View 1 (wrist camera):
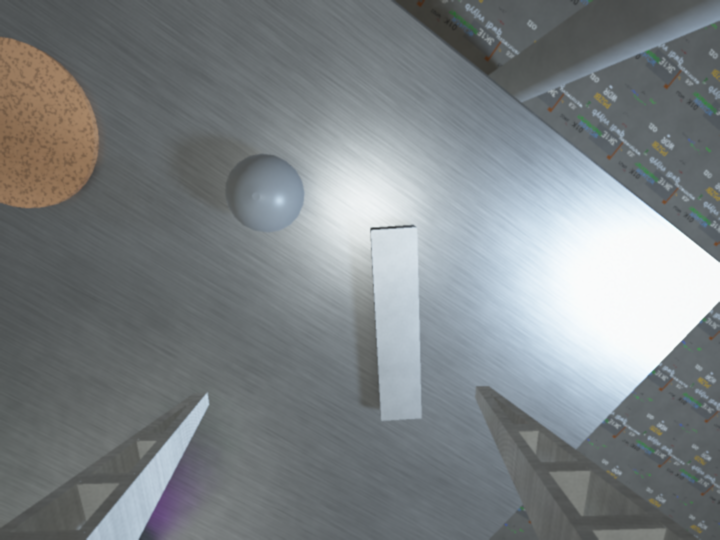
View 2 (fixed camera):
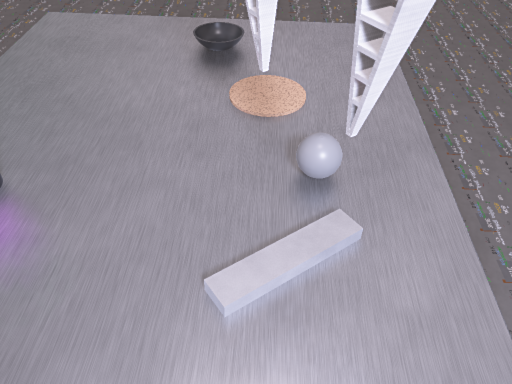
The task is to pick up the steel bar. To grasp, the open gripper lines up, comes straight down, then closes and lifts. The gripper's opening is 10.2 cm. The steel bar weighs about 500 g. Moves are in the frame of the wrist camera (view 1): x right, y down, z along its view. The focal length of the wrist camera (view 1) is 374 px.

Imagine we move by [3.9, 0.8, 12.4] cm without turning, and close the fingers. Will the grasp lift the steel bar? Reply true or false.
false
